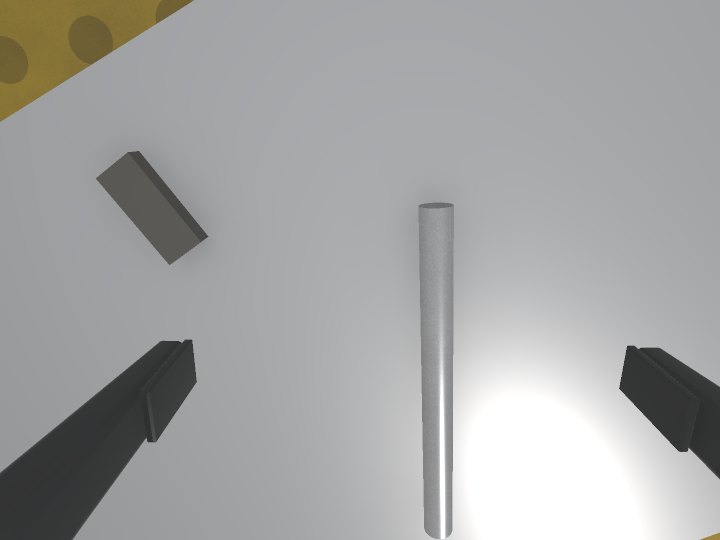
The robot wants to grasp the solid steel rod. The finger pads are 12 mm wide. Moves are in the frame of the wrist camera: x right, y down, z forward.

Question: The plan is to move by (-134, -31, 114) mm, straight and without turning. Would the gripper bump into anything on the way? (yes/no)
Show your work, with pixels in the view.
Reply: Path of the gripper's tip: (406, 363) to (112, 255)
Height above the table: 138 mm to 23 mm
Nothing is in the way.
Answer: no
